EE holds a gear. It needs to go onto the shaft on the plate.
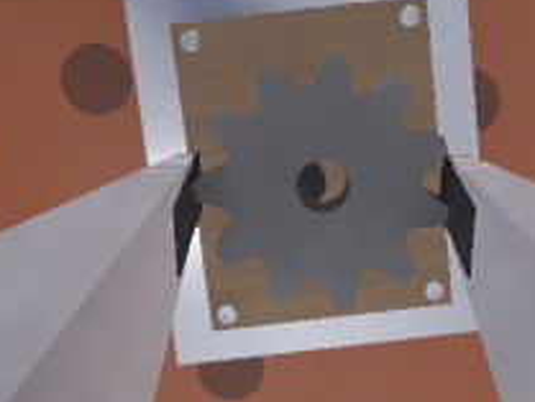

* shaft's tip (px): (303, 183)
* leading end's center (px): (321, 176)
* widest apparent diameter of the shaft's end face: 47 px
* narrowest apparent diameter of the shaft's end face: 46 px
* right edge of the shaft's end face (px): (326, 183)
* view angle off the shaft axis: 10°
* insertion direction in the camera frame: [-0.02, -0.17, 0.99]
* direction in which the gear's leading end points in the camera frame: [0.00, -0.16, 0.99]
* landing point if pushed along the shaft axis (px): (320, 171)
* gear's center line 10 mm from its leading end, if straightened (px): (323, 184)
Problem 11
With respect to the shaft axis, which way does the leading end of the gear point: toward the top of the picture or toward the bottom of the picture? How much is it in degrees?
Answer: 1° down
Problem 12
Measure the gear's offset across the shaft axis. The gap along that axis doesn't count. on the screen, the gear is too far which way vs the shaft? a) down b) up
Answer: b
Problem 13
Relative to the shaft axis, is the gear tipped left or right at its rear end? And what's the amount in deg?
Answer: 1° left
